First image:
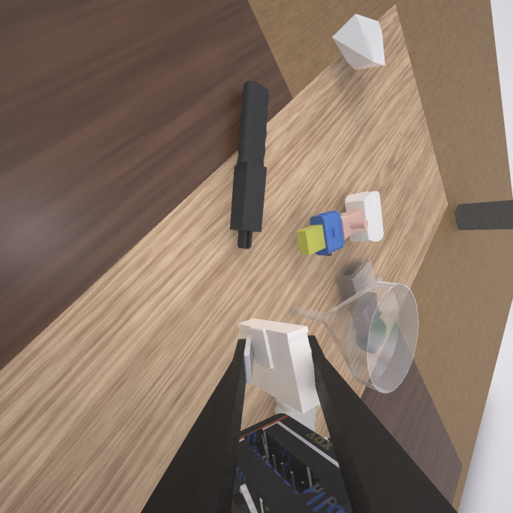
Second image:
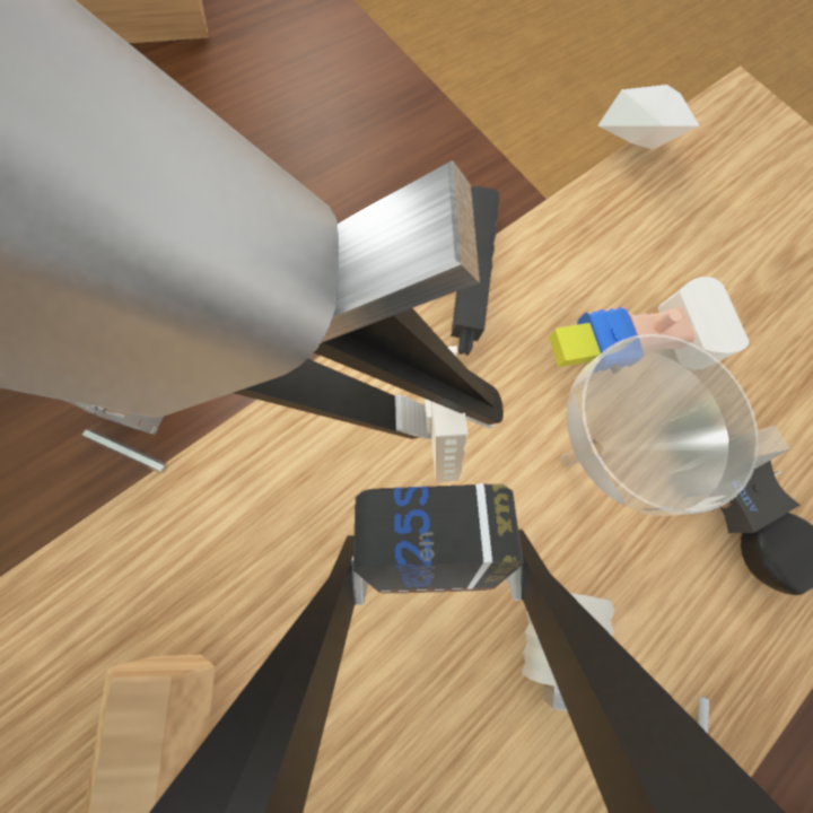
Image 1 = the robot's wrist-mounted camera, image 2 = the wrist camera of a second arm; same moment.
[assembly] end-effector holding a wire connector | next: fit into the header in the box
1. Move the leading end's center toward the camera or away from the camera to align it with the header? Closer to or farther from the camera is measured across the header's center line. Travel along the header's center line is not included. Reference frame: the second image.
Toward
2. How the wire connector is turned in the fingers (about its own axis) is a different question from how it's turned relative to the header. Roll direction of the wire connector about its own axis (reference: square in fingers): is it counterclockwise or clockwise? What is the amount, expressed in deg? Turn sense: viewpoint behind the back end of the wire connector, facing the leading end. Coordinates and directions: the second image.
Counterclockwise, 32 degrees
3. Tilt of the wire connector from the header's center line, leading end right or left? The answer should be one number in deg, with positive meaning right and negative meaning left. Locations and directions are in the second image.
3
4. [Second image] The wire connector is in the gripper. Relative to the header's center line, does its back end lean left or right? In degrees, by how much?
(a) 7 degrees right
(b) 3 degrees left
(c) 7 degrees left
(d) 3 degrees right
b
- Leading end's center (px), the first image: [281, 392]
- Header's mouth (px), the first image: [276, 455]
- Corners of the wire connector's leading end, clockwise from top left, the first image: [250, 383], [265, 376], [321, 404], [303, 414]
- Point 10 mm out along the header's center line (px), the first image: [272, 427]
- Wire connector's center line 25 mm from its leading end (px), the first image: [268, 331]
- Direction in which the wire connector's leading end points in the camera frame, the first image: [0.20, 0.98, -0.03]
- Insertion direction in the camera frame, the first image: [0.16, 0.99, -0.05]
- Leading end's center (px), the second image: [449, 461]
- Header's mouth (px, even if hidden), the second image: [422, 521]
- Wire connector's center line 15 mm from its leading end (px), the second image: [444, 417]
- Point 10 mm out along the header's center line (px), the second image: [421, 486]
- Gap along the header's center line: 18.7 mm
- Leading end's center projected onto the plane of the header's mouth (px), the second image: [454, 523]
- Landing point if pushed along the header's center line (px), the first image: [289, 439]
